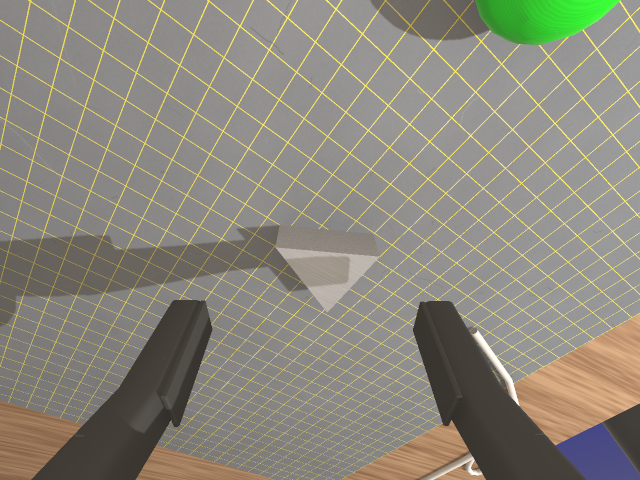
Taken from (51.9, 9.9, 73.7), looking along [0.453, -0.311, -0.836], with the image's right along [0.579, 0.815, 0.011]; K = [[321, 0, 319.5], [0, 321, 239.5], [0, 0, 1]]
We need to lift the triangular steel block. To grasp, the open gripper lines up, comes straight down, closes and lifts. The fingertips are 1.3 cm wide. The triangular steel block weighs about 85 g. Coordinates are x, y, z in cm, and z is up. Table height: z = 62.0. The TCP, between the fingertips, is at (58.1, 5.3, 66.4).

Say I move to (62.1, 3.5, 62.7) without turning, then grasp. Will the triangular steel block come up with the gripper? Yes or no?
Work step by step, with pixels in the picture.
Open fingertips: (265, 320) and (398, 321)
Their height above the table: 0.7 cm
Way in: clear.
Between the pads: nothing. They close 0.9 cm to the side of it.
Answer: No

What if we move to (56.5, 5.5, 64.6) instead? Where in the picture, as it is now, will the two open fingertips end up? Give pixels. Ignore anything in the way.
(191, 247) and (385, 248)

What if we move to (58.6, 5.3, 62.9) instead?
(242, 259) and (399, 260)

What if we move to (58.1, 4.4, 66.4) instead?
(189, 326) and (390, 327)
